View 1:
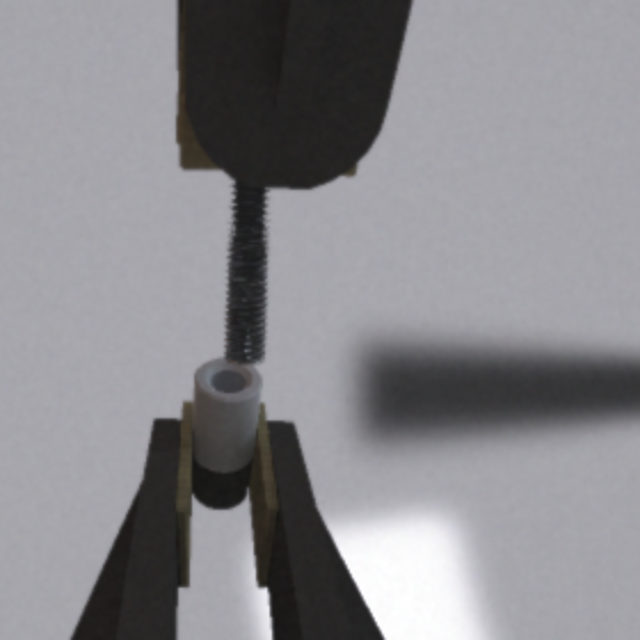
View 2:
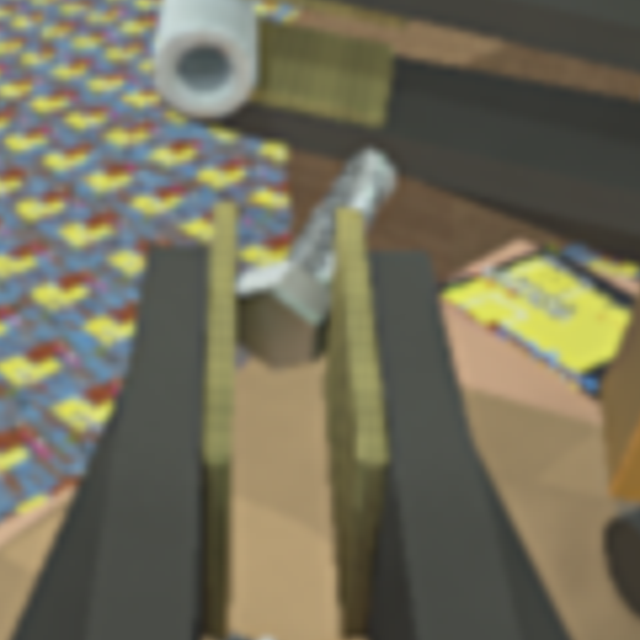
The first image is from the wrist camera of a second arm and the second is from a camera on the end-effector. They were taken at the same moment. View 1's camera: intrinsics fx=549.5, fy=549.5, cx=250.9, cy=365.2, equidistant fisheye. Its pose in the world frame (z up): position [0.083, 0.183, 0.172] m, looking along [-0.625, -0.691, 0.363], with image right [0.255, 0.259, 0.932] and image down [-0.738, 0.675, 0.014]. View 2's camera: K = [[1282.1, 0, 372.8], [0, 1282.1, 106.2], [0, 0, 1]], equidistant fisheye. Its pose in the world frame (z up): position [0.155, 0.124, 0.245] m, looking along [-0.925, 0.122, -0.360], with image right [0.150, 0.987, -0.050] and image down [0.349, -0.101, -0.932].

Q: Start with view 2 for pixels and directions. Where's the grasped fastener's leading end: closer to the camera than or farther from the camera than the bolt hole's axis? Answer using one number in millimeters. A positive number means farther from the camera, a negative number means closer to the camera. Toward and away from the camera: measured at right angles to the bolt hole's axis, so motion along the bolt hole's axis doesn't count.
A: 3
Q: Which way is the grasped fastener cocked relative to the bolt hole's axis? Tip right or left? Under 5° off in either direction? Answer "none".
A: Right
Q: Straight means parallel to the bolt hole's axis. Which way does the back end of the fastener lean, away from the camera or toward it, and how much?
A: Toward the camera, 2 degrees.
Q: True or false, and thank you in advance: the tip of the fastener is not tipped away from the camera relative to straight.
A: False
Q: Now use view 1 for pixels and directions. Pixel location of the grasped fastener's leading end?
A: (244, 360)
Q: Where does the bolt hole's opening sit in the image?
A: (228, 377)
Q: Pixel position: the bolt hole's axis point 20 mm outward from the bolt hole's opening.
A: (238, 265)
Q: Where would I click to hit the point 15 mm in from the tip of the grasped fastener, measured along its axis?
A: (248, 231)
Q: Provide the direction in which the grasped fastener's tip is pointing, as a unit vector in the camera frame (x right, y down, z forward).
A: [-0.04, 0.96, 0.29]
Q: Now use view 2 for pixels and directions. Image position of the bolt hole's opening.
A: (203, 73)
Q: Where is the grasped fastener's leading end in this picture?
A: (371, 173)
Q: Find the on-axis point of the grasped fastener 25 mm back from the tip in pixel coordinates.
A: (279, 321)
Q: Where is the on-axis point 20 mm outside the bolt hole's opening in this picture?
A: (194, 174)
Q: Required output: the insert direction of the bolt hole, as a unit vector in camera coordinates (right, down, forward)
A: [-0.07, -0.49, 0.87]
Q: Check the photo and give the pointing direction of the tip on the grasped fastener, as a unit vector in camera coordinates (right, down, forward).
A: [0.29, -0.44, 0.85]
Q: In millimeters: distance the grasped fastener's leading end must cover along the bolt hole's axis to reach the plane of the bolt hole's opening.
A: 16 mm
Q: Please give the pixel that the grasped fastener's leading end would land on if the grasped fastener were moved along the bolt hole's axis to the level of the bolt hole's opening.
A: (360, 91)
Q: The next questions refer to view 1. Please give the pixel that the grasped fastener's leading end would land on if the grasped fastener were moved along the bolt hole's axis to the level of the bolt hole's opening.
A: (234, 455)
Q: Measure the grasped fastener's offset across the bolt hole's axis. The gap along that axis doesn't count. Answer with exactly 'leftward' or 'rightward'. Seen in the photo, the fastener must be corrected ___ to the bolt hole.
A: leftward
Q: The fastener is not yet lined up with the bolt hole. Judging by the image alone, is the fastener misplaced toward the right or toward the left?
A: Toward the right
